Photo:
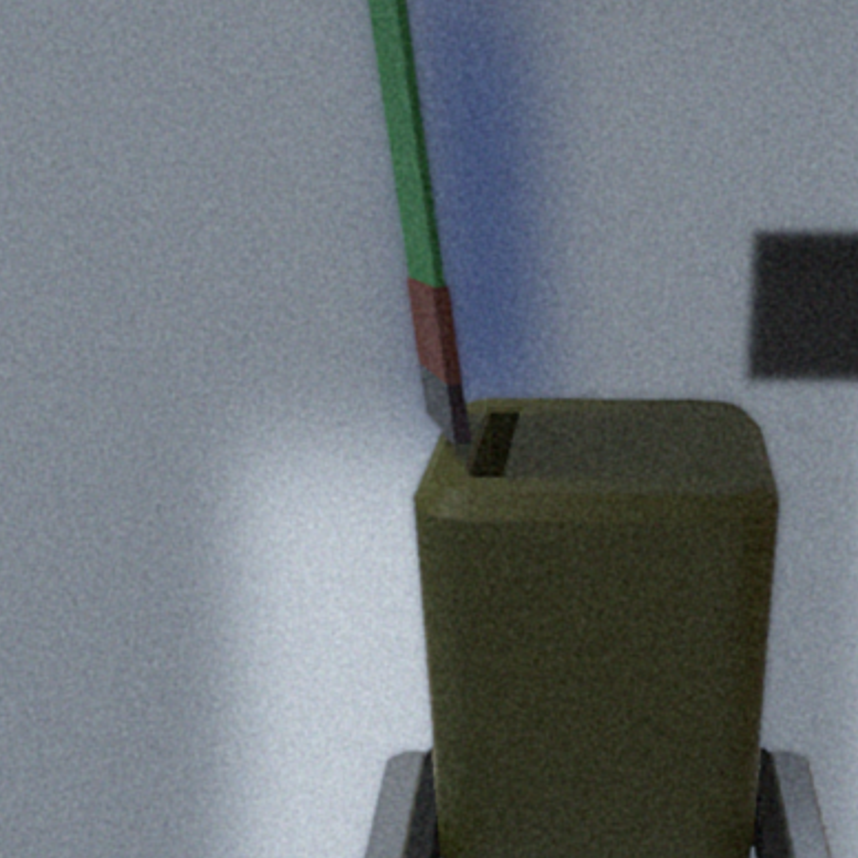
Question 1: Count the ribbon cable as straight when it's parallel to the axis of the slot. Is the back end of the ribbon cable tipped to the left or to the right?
left
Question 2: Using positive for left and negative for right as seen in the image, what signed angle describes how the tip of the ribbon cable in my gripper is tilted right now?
-5°
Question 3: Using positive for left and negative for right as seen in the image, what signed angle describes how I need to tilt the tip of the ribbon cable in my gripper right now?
5°
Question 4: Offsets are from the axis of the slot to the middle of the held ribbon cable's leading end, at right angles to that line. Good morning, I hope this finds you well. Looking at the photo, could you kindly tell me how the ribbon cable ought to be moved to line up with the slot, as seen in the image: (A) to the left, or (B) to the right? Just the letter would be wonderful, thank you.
B
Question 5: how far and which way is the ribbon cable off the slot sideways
3.5 mm left
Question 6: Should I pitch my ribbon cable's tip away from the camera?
Yes.
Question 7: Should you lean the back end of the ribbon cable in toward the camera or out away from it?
toward
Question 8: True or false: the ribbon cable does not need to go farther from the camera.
False
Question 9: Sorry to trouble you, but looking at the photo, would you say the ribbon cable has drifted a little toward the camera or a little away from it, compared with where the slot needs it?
toward
